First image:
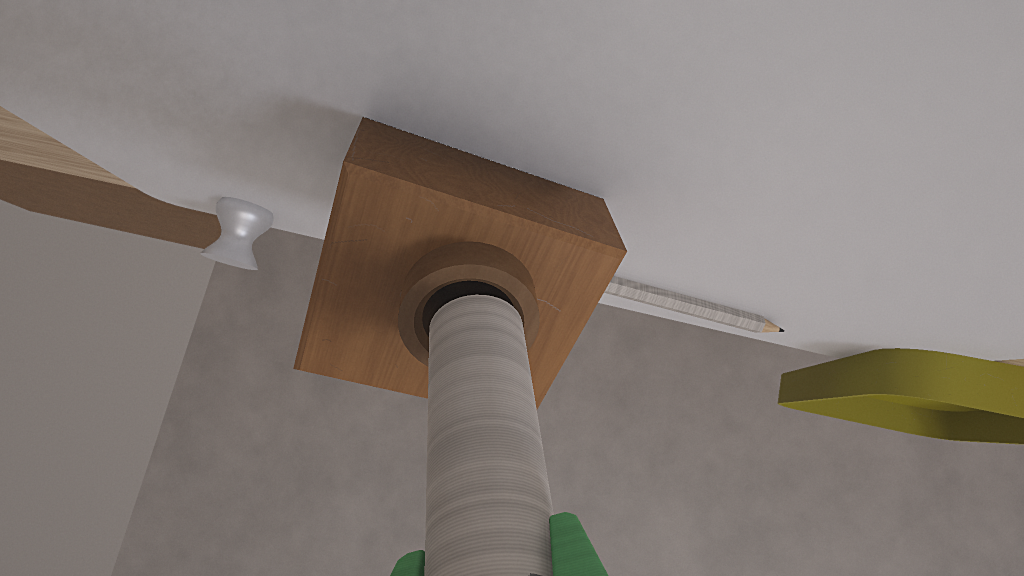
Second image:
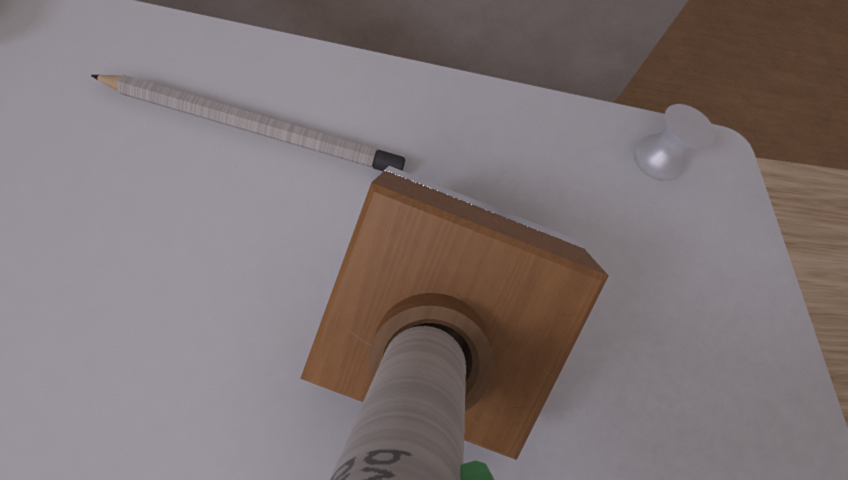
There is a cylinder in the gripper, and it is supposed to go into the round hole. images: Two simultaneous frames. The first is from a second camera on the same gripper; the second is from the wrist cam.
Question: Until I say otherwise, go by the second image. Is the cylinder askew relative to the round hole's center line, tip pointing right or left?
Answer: Right
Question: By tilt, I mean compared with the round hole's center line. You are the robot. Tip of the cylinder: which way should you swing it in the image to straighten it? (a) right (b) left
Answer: b
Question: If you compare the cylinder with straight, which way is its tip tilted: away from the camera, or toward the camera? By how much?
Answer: Away from the camera, 5 degrees
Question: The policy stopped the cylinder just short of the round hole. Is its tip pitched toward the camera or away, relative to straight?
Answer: Its tip is pitched away from the camera.
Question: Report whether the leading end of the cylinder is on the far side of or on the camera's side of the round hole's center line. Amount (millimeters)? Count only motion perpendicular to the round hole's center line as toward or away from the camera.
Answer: Camera's side, 0.3 mm
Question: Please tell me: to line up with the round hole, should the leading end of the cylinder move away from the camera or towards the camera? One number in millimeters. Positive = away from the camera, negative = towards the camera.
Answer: 0.3
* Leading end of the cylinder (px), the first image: (476, 330)
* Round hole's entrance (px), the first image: (469, 324)
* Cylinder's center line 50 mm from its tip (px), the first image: (489, 511)
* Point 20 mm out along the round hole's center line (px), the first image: (470, 377)
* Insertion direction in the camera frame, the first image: [-0.07, -0.57, 0.82]
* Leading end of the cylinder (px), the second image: (424, 366)
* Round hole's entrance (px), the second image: (430, 364)
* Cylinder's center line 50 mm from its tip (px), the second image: (403, 460)
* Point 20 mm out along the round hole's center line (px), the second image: (427, 399)
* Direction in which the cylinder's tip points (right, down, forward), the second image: [0.08, -0.16, 0.98]
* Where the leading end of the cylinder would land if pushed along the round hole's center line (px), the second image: (424, 362)
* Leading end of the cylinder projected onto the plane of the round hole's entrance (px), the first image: (476, 325)
